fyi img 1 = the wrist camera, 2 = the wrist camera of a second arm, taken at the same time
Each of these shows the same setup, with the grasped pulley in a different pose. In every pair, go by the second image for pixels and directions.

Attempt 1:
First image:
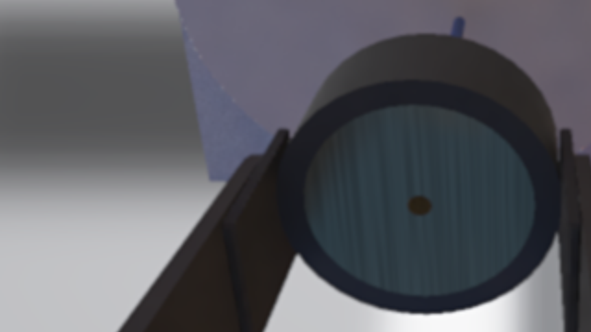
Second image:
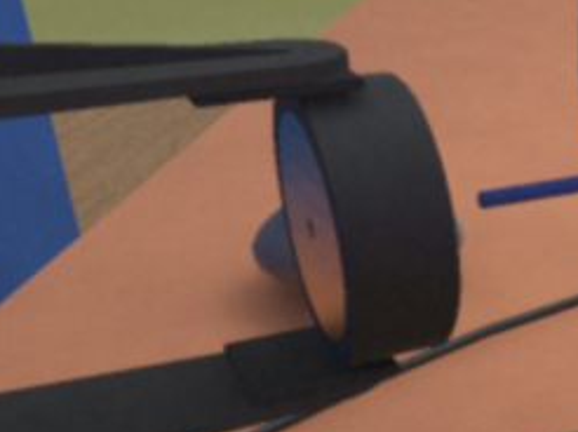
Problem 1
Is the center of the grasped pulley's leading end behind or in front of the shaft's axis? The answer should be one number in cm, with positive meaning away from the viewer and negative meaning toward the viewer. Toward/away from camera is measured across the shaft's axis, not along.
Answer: 0.00

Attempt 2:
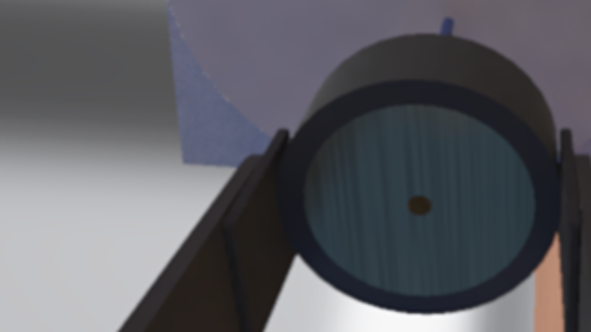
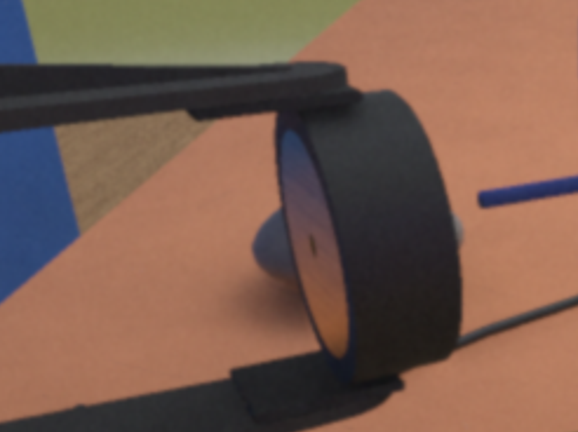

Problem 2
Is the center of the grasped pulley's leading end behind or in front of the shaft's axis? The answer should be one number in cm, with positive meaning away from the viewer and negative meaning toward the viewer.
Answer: 0.05

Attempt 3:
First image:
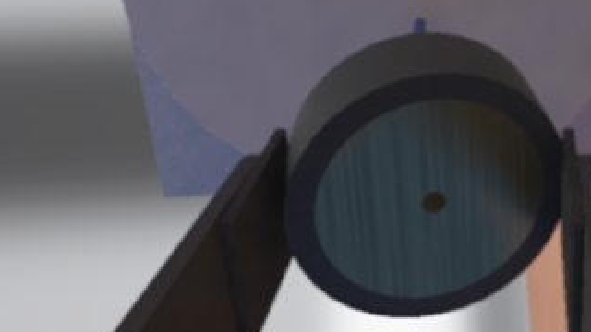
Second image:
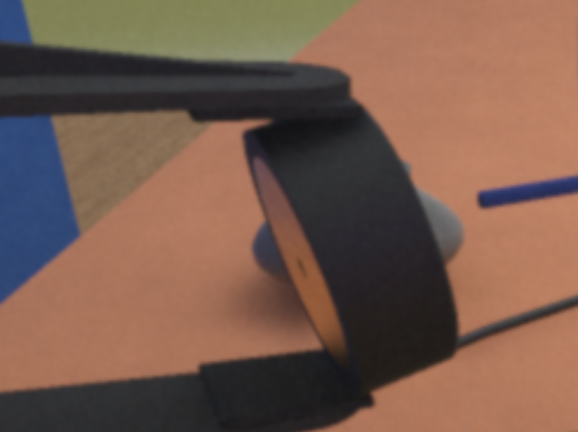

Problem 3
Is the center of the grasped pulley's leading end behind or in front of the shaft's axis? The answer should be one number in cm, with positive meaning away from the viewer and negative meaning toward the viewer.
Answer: 0.05

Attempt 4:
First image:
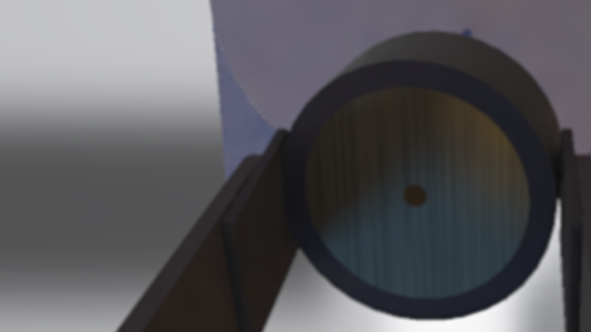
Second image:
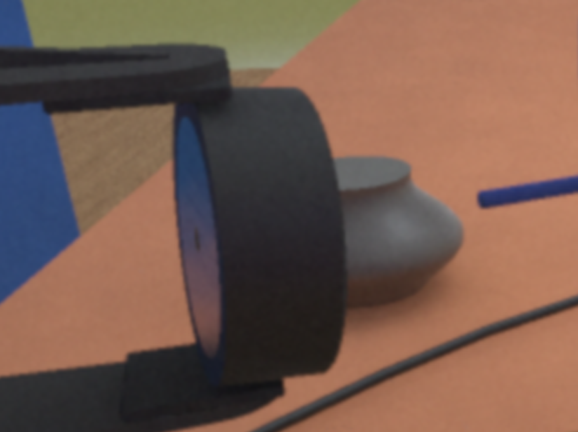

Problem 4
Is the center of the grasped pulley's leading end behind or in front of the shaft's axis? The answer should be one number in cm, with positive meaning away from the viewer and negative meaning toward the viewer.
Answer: 0.11

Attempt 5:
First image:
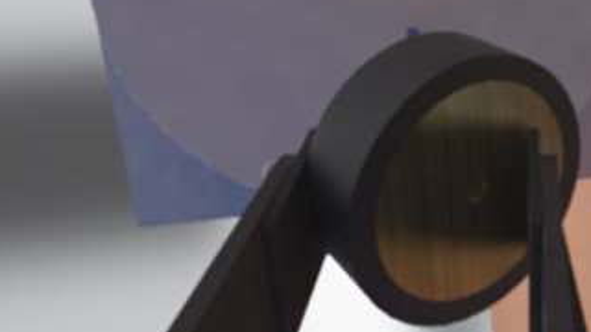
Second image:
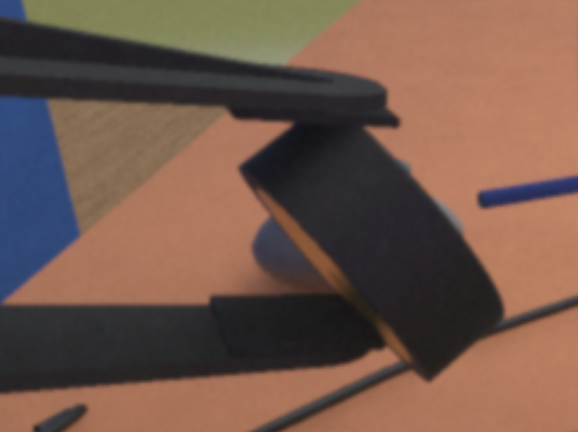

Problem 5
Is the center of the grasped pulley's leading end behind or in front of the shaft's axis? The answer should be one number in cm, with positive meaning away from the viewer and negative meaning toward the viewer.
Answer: 0.10

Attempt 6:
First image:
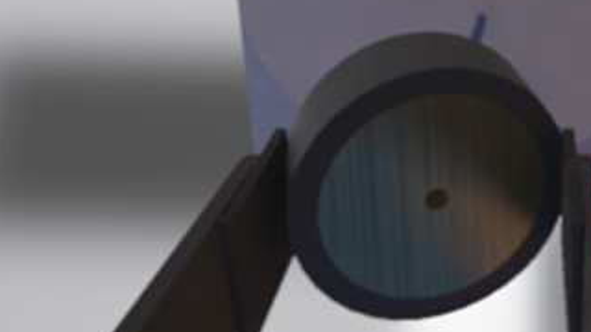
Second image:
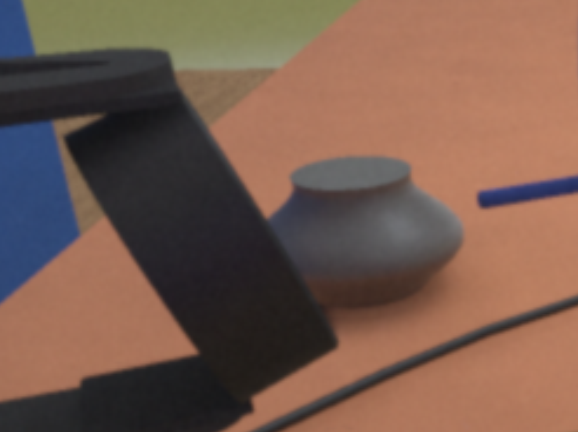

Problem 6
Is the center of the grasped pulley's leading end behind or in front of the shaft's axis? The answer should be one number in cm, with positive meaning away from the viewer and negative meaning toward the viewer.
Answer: -0.46
